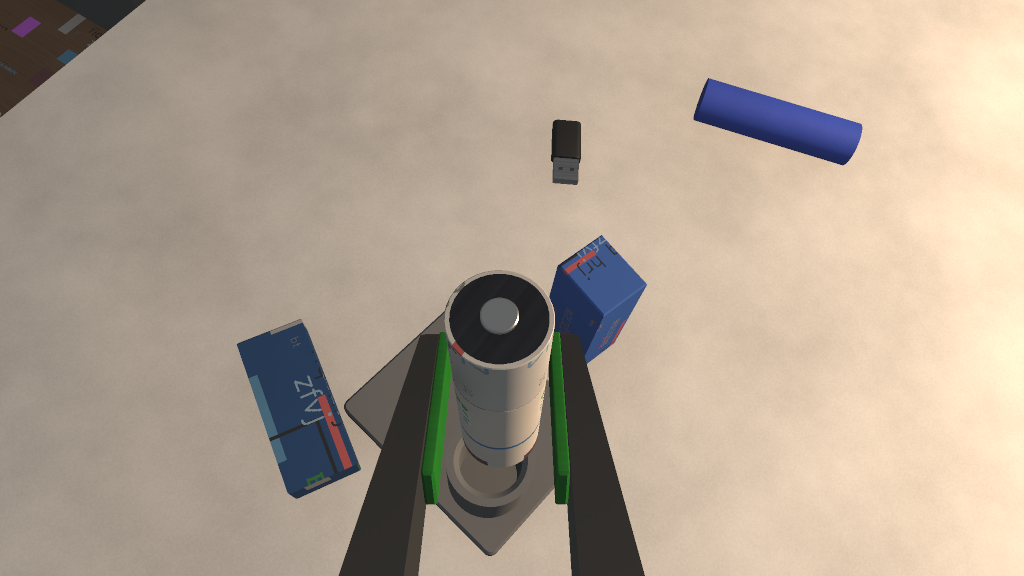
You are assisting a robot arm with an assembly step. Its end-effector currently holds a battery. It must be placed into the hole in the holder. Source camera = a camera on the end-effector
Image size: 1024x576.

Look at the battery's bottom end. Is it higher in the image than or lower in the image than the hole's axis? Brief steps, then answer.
Bottom at [500, 430], hole at [490, 460]
Gap along the axis ≈ 51.2 mm
Pushed straight in, it lands at [492, 465]
Its miss has a component of 5.0 px down in the image
Scale that way ≈ 2.95 px/mm
Offset = 5.0 / 2.95 = 1.7 mm
So: lower
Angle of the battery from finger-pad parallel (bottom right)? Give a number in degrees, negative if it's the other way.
-1
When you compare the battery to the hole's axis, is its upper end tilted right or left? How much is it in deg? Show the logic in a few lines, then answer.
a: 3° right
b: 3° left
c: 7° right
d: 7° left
Bottom at [500, 430]
50 mm back along its center line: [499, 359]
If it were straight, that would be at [511, 374]
The difference has a component of 11.9 px left
At about 4.71 px/mm, that's 11.9 / 4.71 = 2.5 mm
Its upper end leans asin(2.5 / 50) = 3° that way, so its bottom points right
So: b
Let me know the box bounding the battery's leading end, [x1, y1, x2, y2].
[462, 394, 537, 467]
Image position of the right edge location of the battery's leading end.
[538, 430]
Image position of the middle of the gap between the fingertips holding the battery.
[499, 346]
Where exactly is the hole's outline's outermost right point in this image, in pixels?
[522, 460]
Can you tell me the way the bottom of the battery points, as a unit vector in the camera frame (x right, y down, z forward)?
[-0.02, 0.48, 0.88]
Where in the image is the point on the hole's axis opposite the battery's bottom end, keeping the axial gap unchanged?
[497, 424]
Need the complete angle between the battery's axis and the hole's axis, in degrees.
5
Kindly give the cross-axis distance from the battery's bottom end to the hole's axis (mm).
1.8
